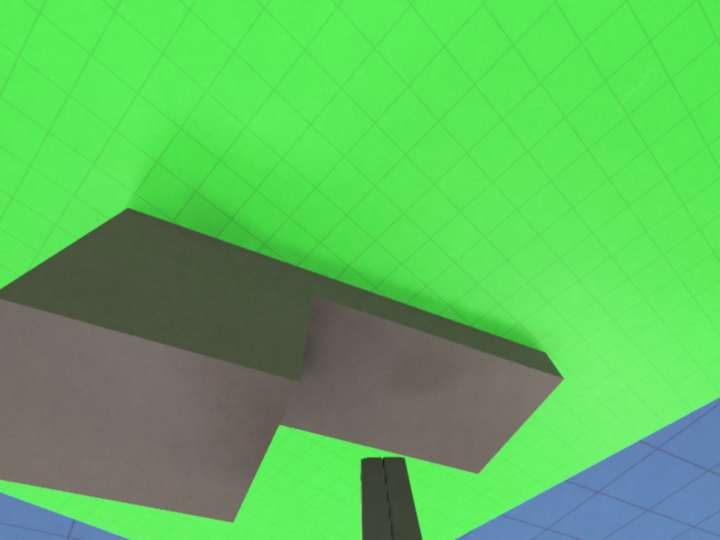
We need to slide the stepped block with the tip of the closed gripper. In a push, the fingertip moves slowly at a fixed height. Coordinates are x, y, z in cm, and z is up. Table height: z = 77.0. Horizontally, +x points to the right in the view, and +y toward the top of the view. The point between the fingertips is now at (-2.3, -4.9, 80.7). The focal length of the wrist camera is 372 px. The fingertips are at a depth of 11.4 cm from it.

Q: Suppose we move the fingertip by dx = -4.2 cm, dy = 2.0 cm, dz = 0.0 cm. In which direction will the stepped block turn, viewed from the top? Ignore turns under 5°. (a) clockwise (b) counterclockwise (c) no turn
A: c

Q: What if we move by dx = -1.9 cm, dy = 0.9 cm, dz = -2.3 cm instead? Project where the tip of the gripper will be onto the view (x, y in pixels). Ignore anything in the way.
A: (323, 388)

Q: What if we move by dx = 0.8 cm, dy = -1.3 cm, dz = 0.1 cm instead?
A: (404, 491)

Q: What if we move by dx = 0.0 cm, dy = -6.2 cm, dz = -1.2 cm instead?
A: (375, 532)

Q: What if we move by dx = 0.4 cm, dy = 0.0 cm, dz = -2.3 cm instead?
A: (387, 406)

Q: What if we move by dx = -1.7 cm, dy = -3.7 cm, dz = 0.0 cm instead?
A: (332, 532)

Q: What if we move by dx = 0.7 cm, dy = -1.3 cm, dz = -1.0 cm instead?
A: (398, 461)
